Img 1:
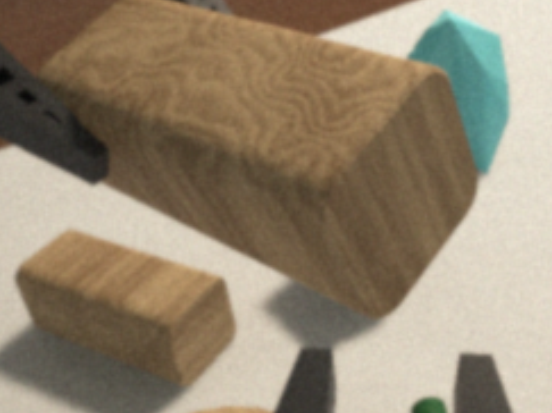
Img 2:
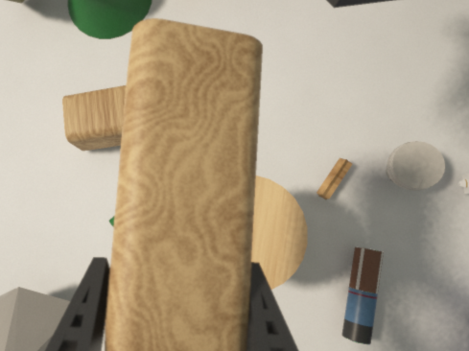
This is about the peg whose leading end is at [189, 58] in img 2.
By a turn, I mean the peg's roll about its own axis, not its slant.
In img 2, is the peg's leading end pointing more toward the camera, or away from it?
away

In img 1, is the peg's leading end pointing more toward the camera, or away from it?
toward

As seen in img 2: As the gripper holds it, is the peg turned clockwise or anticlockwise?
clockwise

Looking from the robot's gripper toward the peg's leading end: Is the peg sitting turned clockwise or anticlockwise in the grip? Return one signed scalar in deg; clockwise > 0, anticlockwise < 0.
11.5
